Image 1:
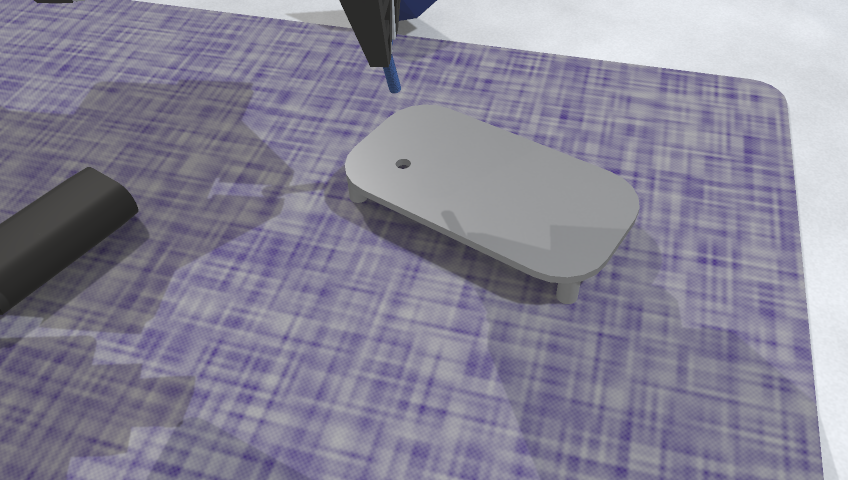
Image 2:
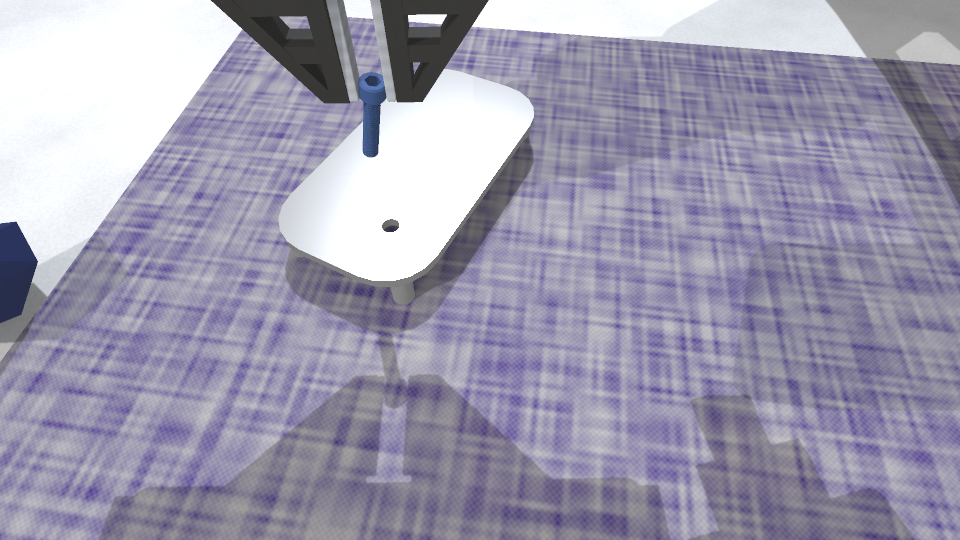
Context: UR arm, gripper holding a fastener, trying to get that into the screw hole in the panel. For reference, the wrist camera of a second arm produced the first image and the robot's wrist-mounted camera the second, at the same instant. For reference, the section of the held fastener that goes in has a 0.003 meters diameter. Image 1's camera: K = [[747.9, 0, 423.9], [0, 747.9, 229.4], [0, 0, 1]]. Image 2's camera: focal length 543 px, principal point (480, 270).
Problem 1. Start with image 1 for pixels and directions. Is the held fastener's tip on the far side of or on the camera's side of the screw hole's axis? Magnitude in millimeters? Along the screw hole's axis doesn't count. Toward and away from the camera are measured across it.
1 mm to the far side

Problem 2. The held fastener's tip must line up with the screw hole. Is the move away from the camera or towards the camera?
towards

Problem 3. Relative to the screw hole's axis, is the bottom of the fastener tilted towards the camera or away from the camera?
away

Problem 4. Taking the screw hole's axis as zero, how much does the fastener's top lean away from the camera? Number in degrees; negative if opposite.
-10
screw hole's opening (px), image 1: (403, 163)
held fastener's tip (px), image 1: (395, 89)
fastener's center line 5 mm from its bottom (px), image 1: (391, 74)
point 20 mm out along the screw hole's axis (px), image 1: (399, 100)
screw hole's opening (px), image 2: (390, 225)
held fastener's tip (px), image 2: (370, 151)
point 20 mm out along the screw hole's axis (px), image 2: (376, 159)
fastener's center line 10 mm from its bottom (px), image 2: (371, 113)
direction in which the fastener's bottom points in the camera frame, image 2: [-0.20, 0.48, 0.86]
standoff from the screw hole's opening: 23 mm
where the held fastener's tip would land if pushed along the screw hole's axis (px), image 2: (387, 229)
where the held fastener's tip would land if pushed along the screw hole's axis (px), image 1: (399, 161)
